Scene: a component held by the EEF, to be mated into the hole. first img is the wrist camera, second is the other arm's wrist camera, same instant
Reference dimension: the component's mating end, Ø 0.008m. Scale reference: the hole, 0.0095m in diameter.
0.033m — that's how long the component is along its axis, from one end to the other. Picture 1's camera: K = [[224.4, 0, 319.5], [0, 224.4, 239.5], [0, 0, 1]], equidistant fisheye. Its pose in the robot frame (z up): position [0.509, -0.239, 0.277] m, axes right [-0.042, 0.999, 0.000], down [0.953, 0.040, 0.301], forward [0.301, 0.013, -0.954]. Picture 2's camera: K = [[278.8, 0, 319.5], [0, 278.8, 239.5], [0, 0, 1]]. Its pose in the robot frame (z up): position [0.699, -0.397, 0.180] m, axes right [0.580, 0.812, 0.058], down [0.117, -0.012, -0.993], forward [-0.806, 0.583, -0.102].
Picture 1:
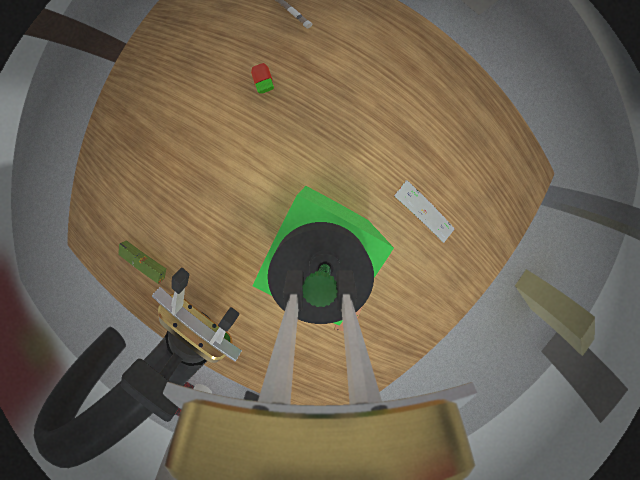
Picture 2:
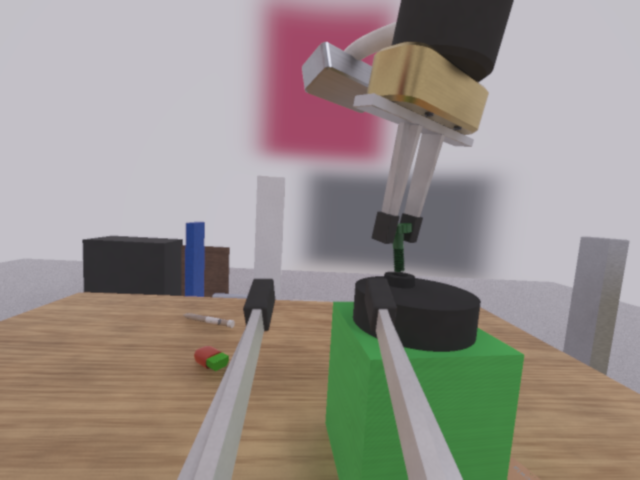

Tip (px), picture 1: (325, 269)
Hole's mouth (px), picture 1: (324, 268)
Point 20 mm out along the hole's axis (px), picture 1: (325, 282)
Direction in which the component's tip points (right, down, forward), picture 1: [0.11, -0.22, 0.97]
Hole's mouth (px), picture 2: (399, 274)
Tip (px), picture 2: (399, 270)
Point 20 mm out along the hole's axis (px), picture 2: (402, 247)
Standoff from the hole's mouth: 2.7 mm
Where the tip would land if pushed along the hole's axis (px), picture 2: (399, 274)
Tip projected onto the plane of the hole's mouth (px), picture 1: (324, 268)

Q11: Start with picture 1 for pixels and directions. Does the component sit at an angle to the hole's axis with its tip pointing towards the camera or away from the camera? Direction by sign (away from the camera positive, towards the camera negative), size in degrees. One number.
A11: 5

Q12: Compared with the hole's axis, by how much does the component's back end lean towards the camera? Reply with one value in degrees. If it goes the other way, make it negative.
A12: 5
